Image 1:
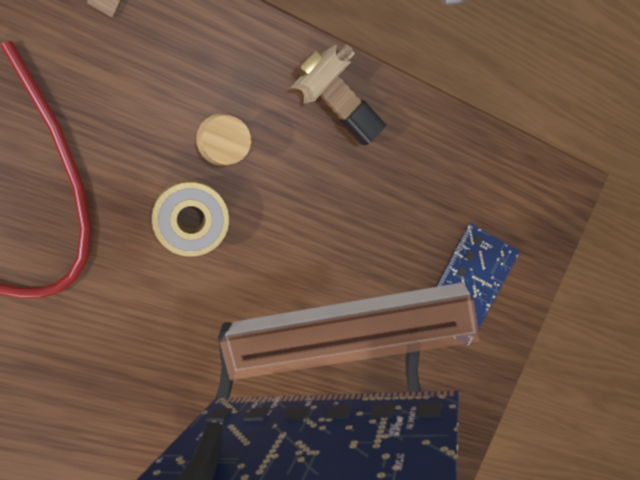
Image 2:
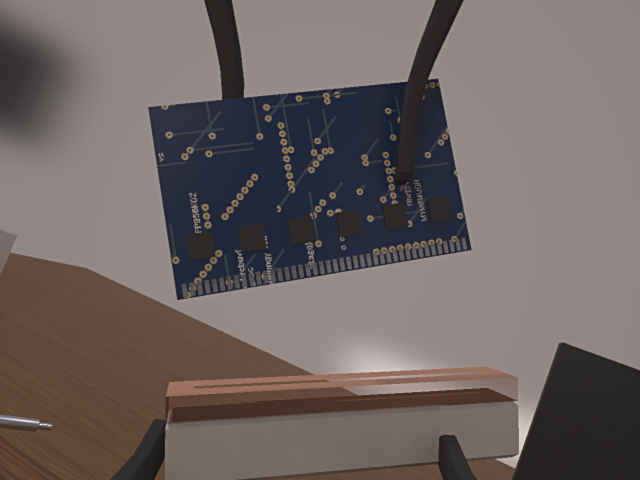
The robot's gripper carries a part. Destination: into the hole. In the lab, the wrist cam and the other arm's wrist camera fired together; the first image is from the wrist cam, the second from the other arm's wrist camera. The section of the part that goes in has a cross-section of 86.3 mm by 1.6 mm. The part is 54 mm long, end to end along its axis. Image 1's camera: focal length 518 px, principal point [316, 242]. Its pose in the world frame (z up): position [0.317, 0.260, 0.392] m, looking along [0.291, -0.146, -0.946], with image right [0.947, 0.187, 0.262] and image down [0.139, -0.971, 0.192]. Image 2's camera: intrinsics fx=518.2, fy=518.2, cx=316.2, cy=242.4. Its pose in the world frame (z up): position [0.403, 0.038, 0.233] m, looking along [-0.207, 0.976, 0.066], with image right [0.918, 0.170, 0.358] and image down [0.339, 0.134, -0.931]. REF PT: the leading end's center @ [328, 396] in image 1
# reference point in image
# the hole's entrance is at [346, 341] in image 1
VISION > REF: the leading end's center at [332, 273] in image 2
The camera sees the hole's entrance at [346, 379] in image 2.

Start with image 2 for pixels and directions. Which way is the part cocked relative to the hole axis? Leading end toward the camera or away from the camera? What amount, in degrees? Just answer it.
Toward, 1°

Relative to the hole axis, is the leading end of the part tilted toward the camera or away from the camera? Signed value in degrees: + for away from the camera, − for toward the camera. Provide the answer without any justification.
-1

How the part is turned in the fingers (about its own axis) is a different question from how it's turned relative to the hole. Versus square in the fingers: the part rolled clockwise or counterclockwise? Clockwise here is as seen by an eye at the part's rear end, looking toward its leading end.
Counterclockwise

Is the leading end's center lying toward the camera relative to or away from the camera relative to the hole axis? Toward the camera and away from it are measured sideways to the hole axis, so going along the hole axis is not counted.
Toward

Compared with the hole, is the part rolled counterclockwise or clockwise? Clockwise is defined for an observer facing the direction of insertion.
Clockwise

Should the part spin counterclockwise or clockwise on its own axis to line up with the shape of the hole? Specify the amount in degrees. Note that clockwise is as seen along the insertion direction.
Counterclockwise, 2°
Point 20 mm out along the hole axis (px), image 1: [343, 364]
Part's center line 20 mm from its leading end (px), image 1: [312, 426]
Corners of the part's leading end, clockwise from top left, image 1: [220, 398], [451, 390], [452, 394], [221, 402]
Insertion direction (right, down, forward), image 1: [0.10, -0.22, 0.97]
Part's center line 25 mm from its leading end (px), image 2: [317, 188]
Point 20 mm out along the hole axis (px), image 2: [346, 311]
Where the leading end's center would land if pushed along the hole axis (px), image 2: [332, 384]
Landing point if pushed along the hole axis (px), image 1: [334, 356]

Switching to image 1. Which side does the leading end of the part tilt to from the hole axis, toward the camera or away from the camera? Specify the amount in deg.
Away, 1°

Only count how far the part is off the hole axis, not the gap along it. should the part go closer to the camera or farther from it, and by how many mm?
closer to the camera, 7.1 mm
